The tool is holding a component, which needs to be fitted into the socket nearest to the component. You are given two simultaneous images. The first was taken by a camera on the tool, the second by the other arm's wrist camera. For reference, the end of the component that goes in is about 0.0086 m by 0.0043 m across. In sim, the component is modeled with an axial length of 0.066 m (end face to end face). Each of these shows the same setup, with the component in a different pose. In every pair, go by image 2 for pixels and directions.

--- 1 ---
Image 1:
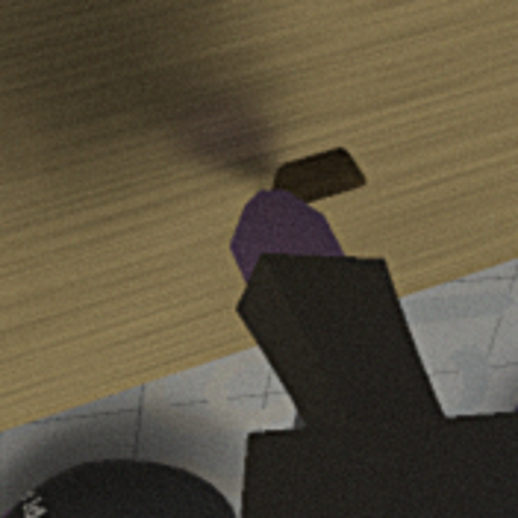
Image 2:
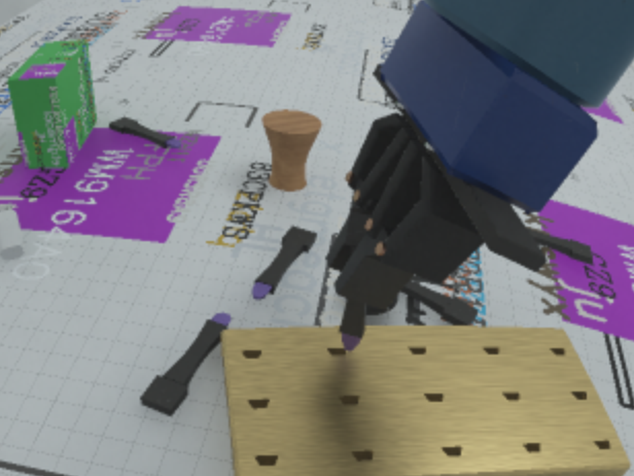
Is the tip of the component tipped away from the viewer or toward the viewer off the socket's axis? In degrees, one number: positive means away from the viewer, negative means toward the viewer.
-8
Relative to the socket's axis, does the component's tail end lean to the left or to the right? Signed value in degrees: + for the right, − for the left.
-2
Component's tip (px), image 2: (348, 349)
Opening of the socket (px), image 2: (337, 351)

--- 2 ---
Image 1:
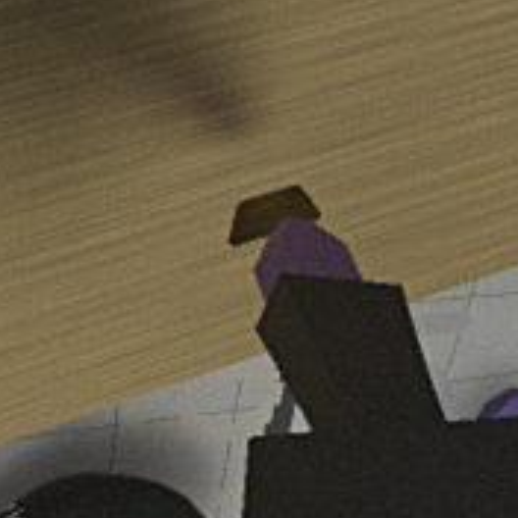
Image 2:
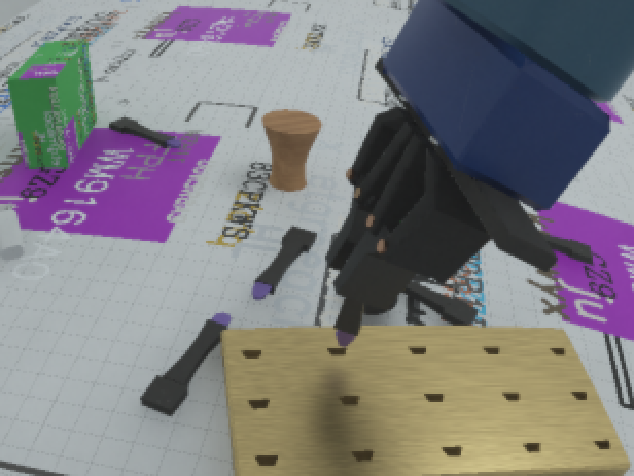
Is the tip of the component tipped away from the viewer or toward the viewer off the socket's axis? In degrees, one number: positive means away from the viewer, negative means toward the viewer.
-4
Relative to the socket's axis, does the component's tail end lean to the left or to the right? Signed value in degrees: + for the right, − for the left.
3
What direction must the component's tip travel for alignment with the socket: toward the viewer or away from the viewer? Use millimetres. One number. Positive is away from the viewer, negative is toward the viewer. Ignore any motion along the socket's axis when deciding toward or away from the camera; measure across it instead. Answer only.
4.1
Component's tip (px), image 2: (342, 345)
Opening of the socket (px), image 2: (337, 351)

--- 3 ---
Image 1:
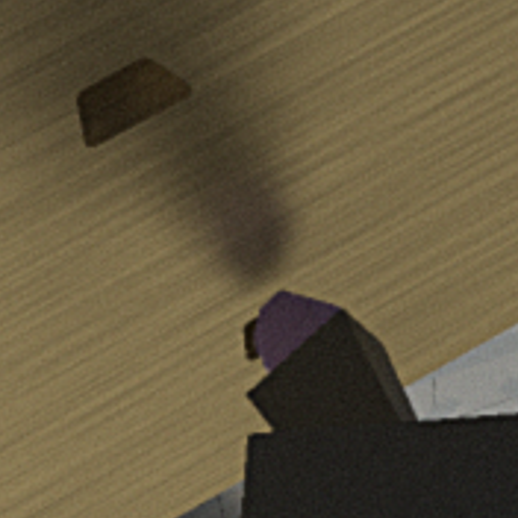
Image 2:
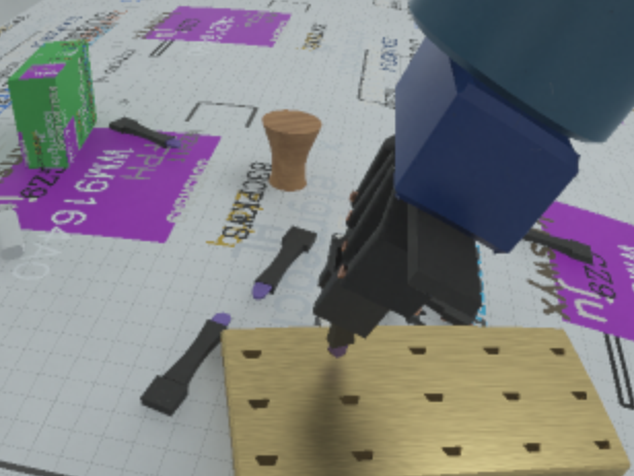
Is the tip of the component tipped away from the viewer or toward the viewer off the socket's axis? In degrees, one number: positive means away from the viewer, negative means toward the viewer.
6
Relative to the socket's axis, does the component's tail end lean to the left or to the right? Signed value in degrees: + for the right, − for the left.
-2
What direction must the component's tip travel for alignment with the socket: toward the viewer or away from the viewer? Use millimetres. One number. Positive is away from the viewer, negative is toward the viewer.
4.8
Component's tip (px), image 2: (338, 355)
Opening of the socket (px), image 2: (337, 351)

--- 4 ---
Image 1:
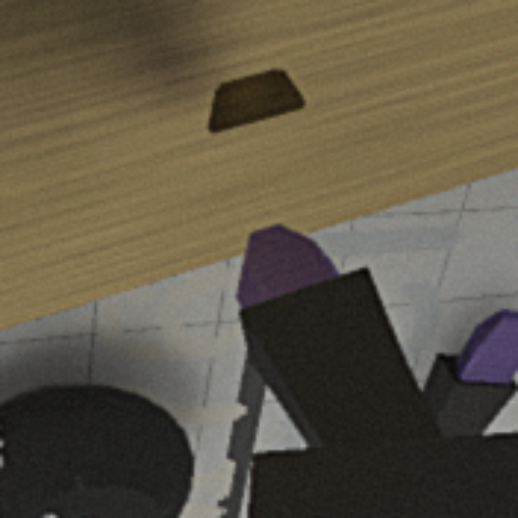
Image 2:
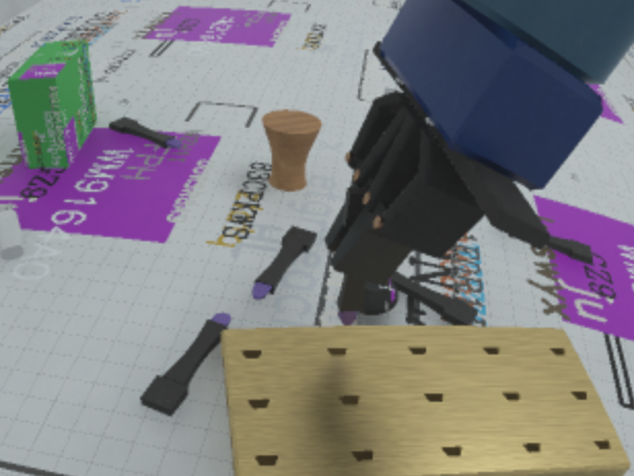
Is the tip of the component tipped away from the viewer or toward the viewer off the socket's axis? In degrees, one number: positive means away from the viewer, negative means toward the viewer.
-2
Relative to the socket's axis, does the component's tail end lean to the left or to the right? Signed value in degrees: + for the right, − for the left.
-1
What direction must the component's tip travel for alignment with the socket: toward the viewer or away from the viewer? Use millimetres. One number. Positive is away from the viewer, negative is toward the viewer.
-6.1
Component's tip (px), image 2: (346, 324)
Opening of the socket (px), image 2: (337, 351)
